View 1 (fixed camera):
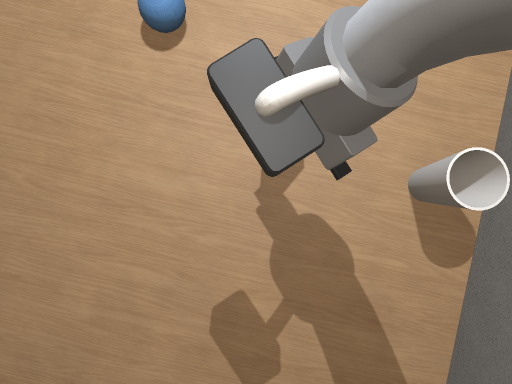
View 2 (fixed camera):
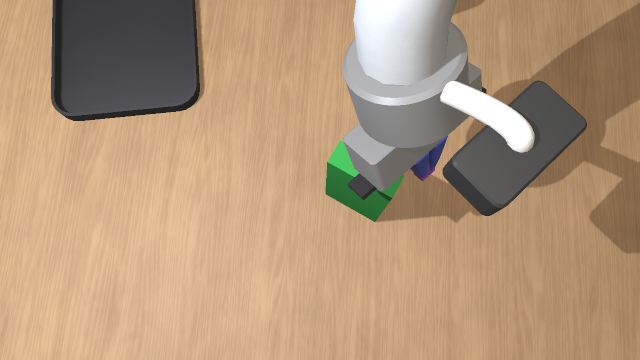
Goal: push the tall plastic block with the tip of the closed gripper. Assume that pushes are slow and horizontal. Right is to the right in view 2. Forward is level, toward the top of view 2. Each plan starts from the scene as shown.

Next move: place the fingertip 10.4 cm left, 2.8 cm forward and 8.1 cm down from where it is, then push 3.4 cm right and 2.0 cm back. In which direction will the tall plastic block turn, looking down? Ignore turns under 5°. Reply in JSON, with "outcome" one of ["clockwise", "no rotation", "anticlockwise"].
{"outcome": "no rotation"}

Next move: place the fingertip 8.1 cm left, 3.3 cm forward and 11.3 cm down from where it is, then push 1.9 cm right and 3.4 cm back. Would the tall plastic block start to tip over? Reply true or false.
false
